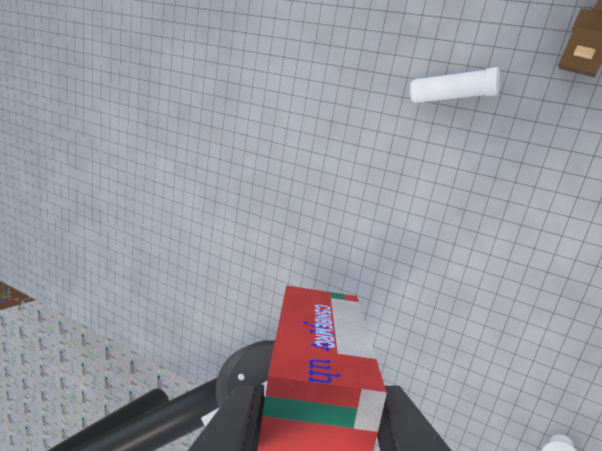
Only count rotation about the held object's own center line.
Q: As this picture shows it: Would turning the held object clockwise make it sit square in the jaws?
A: No
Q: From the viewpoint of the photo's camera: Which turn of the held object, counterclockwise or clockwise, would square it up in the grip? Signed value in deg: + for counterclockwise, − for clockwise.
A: +9
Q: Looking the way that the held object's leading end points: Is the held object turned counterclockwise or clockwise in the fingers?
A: Clockwise
